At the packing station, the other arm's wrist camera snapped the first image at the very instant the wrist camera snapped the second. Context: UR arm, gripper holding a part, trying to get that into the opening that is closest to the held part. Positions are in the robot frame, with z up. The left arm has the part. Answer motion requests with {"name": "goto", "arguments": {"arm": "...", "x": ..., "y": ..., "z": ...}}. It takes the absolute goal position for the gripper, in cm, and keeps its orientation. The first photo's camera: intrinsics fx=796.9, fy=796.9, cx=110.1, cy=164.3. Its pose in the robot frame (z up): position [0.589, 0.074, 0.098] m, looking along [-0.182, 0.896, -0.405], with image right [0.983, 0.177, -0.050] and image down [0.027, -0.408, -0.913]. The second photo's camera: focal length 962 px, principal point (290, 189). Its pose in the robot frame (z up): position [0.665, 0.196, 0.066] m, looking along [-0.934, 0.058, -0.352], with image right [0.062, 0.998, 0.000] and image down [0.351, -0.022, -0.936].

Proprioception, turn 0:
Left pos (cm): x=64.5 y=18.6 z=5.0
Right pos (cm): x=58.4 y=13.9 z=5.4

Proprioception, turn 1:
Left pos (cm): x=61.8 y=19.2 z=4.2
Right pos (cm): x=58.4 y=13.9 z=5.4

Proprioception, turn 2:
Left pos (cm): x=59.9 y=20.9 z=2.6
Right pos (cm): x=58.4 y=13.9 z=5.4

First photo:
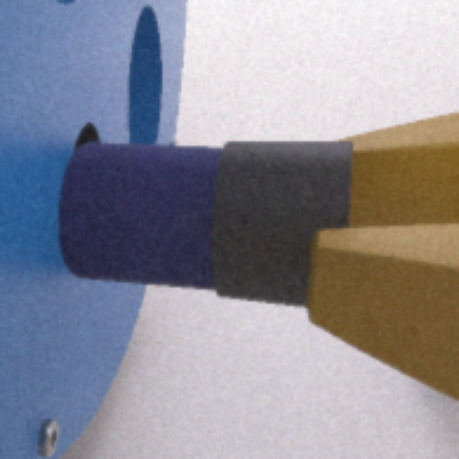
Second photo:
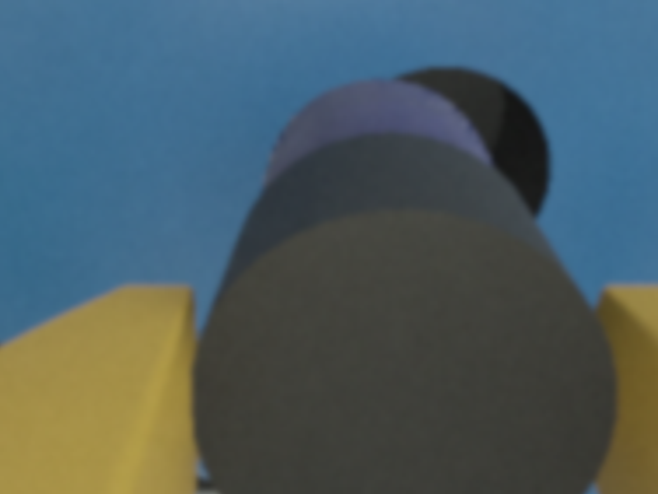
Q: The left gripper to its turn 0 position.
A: {"name": "goto", "arguments": {"arm": "left", "x": 64.5, "y": 18.6, "z": 5.0}}

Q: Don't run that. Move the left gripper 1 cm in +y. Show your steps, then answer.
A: Now at x=59.9 y=20.9 z=2.6
Move by x=0.0 y=1.0 z=0.0
x: 59.9 + 0.0 = 59.9
y: 20.9 + 1.0 = 21.9
z: 2.6 + 0.0 = 2.6
Answer: {"name": "goto", "arguments": {"arm": "left", "x": 59.9, "y": 21.9, "z": 2.6}}
